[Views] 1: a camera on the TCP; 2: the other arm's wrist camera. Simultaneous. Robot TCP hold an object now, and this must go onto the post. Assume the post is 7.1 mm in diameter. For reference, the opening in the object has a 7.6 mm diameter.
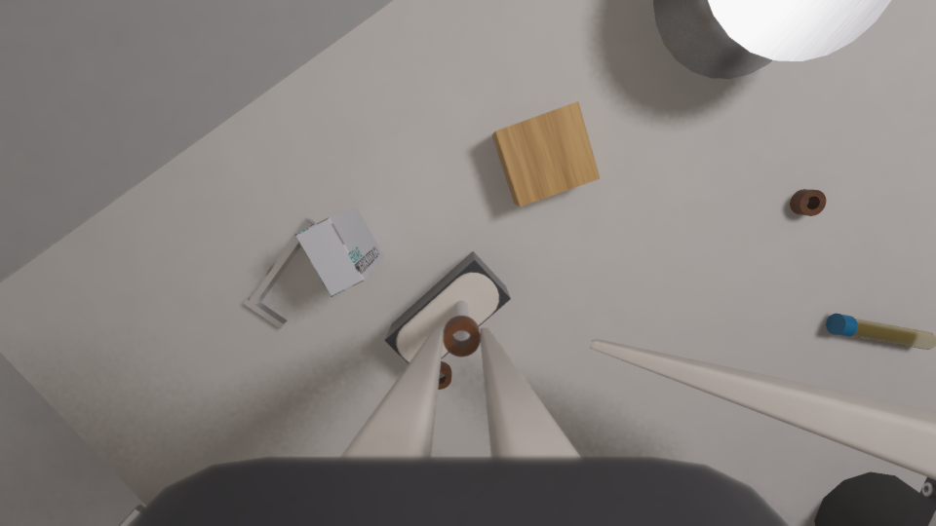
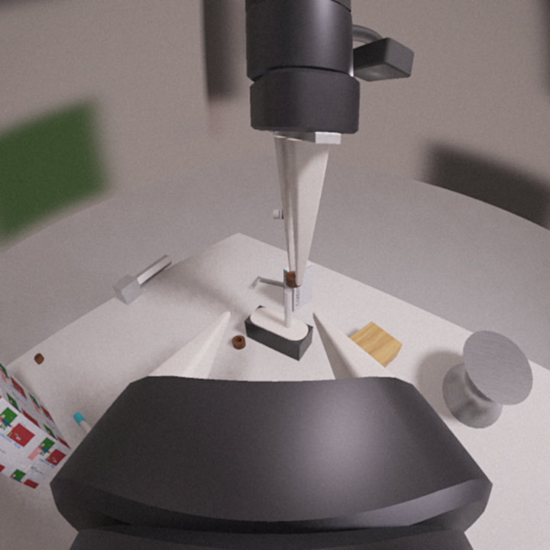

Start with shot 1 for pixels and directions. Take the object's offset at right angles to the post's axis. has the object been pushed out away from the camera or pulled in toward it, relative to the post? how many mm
pulled in toward the camera, 5.7 mm
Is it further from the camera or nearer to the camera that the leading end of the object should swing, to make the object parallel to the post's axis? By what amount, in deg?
0°
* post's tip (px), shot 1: (462, 338)
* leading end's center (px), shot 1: (461, 332)
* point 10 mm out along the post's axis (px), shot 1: (462, 347)
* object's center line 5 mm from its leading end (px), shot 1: (461, 336)
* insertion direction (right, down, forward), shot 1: [-0.02, -0.21, 0.98]
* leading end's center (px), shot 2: (293, 283)
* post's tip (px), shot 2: (287, 290)
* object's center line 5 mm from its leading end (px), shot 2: (293, 278)
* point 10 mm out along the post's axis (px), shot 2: (287, 282)
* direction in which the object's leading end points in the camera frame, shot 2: [0.03, 0.82, 0.58]
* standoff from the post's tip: 7.2 mm
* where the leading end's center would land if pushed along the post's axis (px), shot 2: (293, 289)
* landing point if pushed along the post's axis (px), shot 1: (461, 326)
